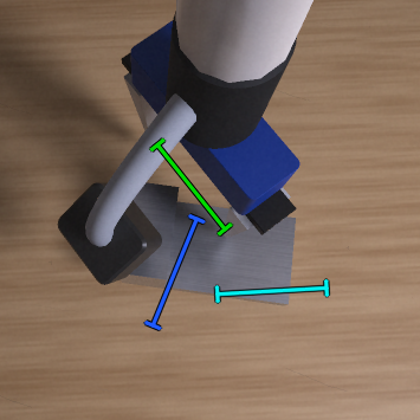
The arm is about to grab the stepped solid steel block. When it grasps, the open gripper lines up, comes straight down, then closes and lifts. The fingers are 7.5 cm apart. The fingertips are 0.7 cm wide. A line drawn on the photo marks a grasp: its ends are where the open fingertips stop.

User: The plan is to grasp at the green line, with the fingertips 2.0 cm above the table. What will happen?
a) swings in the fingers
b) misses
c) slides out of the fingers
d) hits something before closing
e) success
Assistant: b
